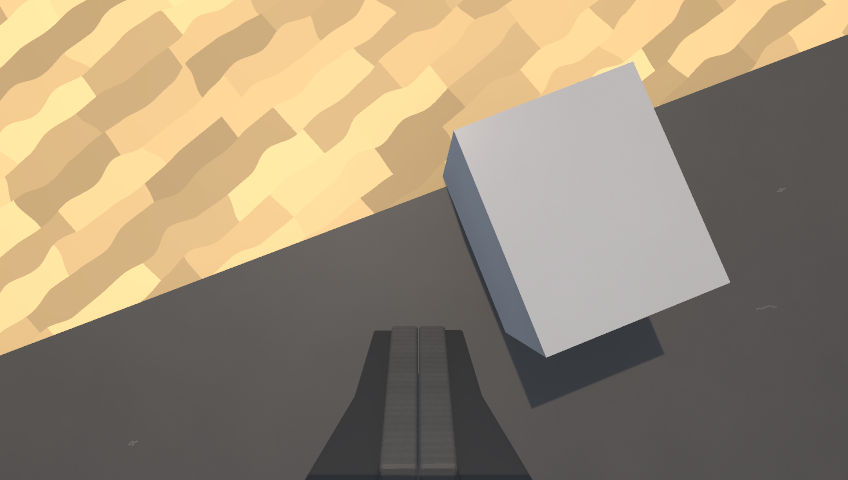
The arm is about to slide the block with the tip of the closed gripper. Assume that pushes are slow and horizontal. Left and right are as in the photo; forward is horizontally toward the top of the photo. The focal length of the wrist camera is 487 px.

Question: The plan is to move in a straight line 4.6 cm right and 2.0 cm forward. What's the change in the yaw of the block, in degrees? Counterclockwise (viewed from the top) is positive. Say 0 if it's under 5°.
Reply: 41
